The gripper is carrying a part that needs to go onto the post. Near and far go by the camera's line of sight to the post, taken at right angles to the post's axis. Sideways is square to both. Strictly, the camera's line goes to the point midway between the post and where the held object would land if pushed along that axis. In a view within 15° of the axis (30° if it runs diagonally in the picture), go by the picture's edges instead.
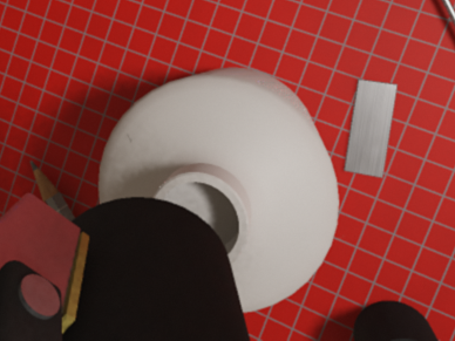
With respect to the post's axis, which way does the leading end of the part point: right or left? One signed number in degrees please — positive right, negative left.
-19
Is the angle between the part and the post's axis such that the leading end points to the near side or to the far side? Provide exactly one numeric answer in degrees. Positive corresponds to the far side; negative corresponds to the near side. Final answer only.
-6
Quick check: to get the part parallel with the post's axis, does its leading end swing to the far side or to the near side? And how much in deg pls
far side, 6°
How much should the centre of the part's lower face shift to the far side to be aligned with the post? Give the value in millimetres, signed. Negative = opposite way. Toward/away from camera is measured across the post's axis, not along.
3.2
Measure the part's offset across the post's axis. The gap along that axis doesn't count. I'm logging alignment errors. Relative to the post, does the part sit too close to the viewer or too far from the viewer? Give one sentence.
It sits too close to the viewer.
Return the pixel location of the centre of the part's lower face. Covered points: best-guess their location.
(138, 278)
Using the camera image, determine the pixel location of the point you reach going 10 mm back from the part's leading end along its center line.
(138, 324)
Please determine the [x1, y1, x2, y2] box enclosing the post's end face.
[149, 174, 246, 272]
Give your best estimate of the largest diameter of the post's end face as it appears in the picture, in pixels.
102 px
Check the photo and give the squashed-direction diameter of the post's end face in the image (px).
92 px
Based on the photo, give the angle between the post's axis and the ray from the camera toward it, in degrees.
21°
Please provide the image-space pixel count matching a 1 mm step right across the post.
4.1
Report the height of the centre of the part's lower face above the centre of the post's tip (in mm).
44.8 mm
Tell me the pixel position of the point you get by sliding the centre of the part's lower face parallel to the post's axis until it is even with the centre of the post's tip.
(186, 202)
